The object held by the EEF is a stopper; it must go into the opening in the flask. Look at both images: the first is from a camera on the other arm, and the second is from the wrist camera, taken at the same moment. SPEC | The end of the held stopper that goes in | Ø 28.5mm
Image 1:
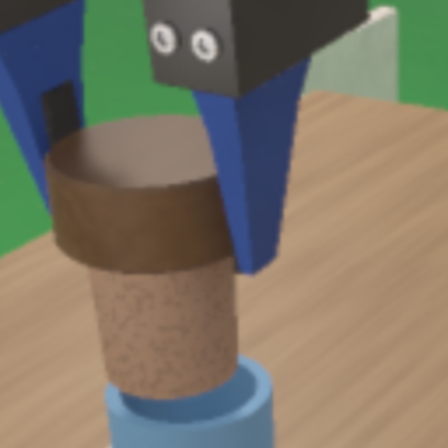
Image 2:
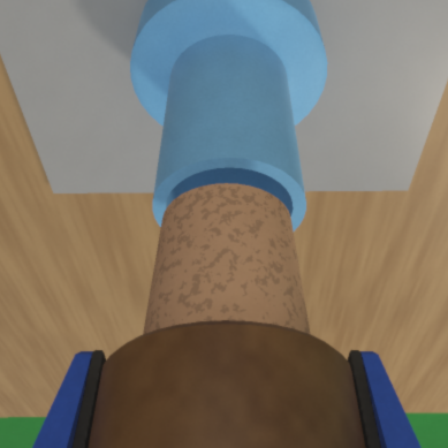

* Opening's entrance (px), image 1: x=188, y=388
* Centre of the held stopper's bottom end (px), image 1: x=172, y=366
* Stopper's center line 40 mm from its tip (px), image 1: x=154, y=179
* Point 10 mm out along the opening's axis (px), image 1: x=185, y=345
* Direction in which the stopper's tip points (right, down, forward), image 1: [0.04, 0.84, 0.54]
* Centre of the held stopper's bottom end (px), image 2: x=226, y=225
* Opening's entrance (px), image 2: x=229, y=210
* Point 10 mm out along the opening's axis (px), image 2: x=229, y=248
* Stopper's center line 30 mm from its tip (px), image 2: x=226, y=379
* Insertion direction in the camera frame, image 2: [0.00, -0.66, 0.75]
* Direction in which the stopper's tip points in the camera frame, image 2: [0.00, -0.66, 0.75]
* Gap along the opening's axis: 7.8 mm
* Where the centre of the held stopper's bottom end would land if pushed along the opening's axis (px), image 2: x=226, y=195
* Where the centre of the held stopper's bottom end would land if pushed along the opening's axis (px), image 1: x=175, y=399
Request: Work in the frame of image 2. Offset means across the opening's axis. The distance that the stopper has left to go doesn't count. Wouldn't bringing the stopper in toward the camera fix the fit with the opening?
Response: No
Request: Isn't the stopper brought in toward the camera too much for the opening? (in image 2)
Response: Yes
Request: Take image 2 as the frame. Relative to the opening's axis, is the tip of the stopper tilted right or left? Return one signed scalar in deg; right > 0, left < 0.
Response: 0
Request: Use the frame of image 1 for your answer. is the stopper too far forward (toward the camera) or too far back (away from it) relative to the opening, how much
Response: too far forward, 4.4 mm
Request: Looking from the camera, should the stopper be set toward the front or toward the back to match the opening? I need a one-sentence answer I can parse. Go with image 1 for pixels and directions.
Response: It should be set toward the back.
